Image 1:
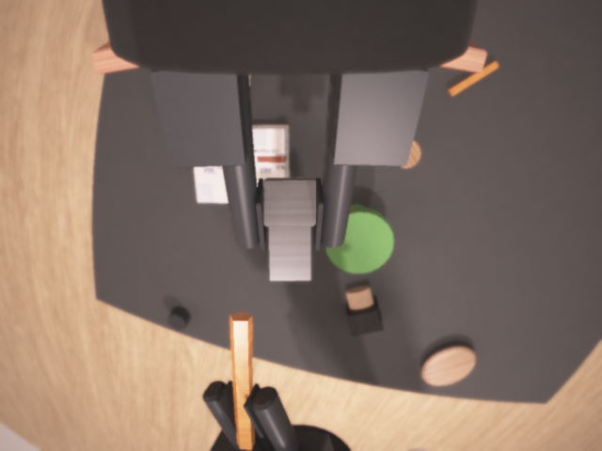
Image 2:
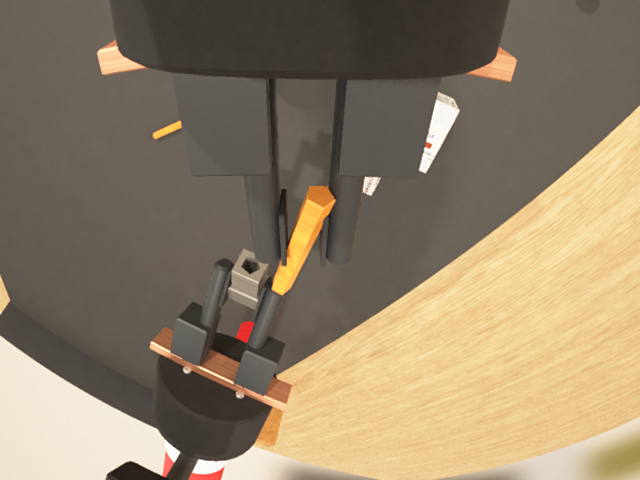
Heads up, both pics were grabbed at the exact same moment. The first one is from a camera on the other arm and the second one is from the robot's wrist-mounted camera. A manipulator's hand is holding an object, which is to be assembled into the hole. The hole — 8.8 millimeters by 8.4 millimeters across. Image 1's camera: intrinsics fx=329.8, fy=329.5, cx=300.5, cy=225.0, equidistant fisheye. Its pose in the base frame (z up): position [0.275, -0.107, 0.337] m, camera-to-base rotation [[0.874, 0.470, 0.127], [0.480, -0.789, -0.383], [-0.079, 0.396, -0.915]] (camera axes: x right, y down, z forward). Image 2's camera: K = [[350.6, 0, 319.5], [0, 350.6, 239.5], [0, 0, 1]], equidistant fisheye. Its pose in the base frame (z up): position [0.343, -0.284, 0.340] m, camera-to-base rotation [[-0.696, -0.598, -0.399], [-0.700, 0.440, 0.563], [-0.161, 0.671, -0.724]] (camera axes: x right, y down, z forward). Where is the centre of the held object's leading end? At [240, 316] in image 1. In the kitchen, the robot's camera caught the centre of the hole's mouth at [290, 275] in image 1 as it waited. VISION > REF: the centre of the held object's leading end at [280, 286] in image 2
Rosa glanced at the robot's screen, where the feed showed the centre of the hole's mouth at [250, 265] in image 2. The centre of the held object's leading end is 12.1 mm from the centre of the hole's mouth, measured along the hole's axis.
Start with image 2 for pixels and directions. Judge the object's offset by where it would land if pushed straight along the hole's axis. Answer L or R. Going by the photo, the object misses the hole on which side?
R

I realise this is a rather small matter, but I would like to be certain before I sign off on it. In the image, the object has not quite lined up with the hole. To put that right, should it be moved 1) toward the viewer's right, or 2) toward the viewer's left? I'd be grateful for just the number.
2

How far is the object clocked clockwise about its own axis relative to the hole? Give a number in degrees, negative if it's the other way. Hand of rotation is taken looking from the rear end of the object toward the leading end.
-12

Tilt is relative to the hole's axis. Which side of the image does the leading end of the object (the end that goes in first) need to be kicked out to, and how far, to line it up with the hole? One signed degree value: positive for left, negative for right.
-3°

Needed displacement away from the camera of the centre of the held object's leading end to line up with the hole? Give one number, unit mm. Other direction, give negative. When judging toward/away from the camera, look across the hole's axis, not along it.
+12.9
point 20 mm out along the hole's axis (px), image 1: [291, 325]
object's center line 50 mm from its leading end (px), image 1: [244, 422]
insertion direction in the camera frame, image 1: [0.00, -0.99, -0.16]
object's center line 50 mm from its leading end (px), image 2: [308, 224]
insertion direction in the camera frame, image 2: [-0.21, 0.49, 0.84]
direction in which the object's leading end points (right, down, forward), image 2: [-0.26, 0.48, 0.84]
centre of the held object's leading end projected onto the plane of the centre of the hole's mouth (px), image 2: [277, 296]
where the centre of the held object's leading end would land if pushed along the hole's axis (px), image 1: [238, 283]
